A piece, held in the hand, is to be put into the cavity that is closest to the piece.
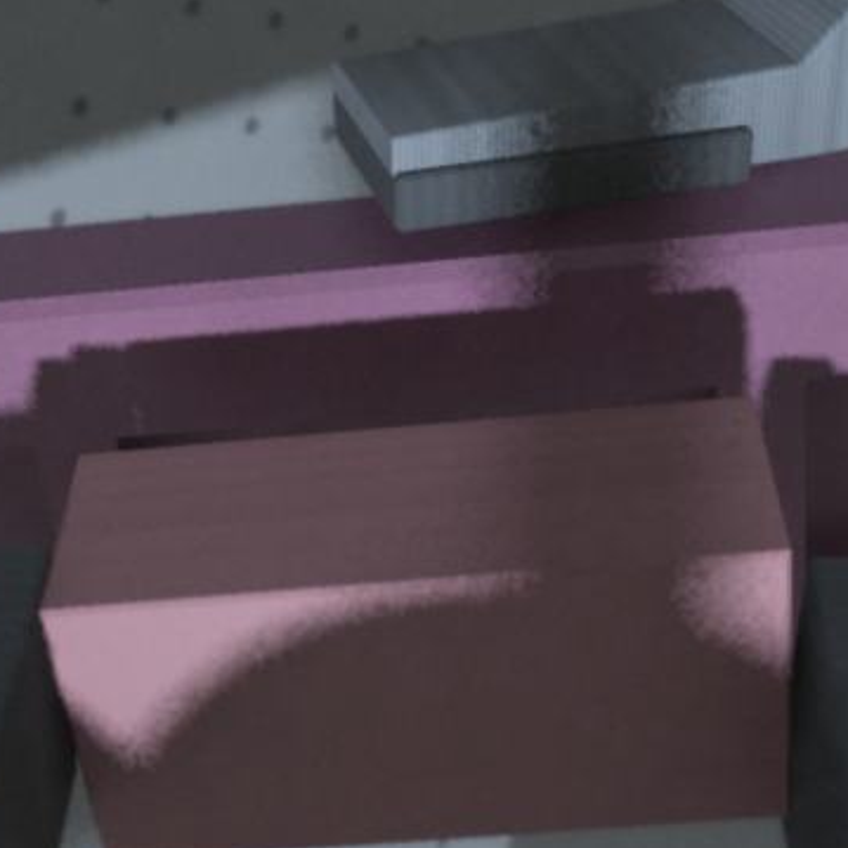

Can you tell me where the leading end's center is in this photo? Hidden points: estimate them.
(428, 551)
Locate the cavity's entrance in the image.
(428, 533)
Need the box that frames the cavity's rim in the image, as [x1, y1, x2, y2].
[115, 386, 723, 666]
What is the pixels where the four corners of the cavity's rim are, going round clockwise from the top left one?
(115, 438), (716, 386), (723, 624), (169, 666)
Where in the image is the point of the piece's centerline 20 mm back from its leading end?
(427, 709)
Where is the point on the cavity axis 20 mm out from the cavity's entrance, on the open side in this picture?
(426, 665)
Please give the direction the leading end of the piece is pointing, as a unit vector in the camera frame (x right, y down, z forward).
[0.02, -0.56, 0.83]
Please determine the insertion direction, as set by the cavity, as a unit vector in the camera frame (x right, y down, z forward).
[0.03, -0.56, 0.83]
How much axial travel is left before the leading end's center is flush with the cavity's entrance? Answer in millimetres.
23 mm
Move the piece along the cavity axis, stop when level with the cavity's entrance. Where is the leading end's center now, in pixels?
(430, 407)
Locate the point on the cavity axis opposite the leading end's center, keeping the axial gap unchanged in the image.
(425, 685)
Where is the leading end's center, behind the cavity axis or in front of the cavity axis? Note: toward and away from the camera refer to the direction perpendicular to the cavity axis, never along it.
in front
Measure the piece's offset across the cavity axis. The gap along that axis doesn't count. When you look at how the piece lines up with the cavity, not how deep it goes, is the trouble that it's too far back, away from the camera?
No
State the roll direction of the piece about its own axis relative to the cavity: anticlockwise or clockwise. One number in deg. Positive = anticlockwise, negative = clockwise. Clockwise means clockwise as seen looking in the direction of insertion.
0
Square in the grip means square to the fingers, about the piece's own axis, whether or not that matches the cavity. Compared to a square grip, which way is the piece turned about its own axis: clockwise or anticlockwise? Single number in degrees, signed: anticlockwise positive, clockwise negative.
7
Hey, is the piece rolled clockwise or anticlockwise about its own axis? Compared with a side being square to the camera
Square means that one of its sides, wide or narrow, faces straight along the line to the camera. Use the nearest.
anticlockwise
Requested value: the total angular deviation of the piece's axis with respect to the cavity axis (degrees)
0 degrees
